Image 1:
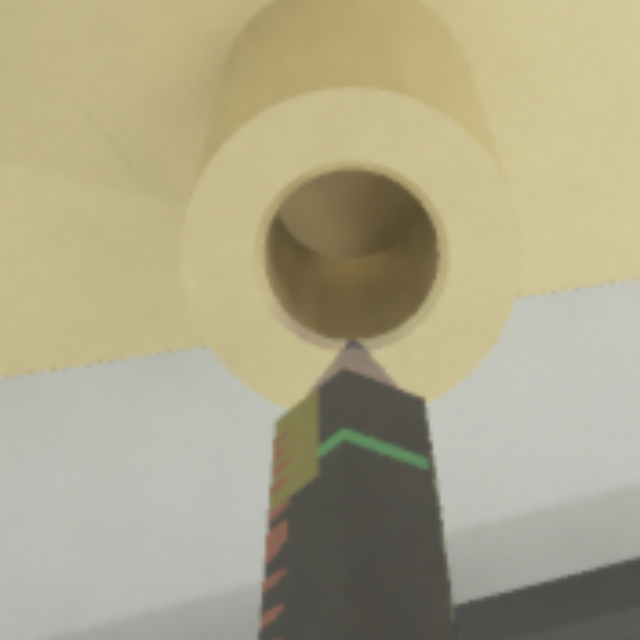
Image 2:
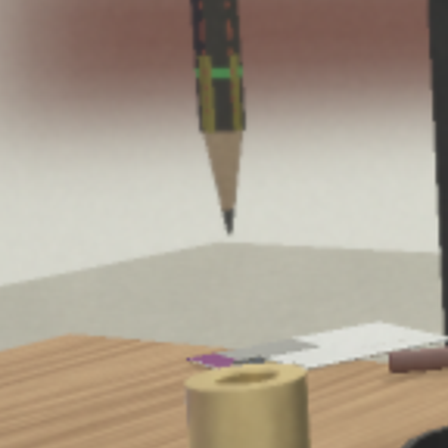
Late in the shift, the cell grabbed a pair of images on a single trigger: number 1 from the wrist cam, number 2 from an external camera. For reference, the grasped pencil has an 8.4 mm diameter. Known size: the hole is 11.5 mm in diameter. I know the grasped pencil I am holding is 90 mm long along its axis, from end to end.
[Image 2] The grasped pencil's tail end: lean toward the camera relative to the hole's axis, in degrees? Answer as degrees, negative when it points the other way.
0

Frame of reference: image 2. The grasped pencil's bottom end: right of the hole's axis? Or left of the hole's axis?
left
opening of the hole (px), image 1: (351, 258)
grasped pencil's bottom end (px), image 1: (353, 347)
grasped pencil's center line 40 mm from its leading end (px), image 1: (360, 596)
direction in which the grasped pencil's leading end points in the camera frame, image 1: [-0.01, -0.31, 0.95]
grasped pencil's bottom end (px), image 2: (229, 234)
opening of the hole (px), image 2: (246, 376)
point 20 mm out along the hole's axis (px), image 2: (239, 273)
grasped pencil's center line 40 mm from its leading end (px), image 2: (215, 22)
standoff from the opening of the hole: 27.6 mm
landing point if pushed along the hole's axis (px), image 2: (238, 377)
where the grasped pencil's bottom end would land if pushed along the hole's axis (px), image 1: (349, 238)
